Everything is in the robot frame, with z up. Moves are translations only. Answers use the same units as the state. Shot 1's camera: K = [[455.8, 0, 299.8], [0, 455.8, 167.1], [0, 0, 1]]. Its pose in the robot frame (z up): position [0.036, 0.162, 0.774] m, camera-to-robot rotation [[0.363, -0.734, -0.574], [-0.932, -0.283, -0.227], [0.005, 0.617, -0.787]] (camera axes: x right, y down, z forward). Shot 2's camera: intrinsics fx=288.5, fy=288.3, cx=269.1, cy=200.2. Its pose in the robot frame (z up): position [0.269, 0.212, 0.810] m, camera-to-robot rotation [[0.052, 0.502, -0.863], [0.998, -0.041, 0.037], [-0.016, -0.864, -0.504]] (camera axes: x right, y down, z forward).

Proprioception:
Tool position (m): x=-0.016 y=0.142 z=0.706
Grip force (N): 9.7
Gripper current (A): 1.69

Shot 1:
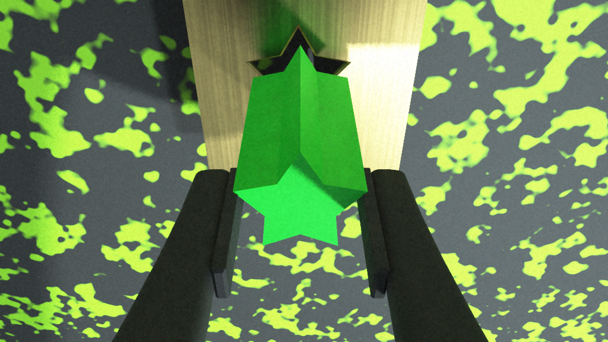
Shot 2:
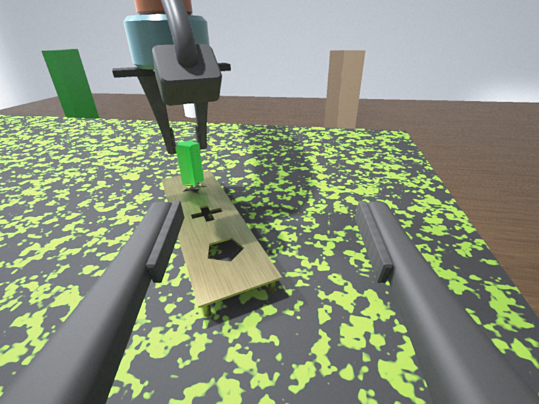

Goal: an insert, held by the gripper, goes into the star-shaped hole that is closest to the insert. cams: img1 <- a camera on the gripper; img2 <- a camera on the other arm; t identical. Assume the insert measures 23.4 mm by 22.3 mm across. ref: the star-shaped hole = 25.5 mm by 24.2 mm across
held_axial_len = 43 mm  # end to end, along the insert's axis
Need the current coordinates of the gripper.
x=-0.016 y=0.142 z=0.706
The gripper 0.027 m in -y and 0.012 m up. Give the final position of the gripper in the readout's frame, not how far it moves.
x=-0.016 y=0.115 z=0.718
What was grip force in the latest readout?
9.7 N
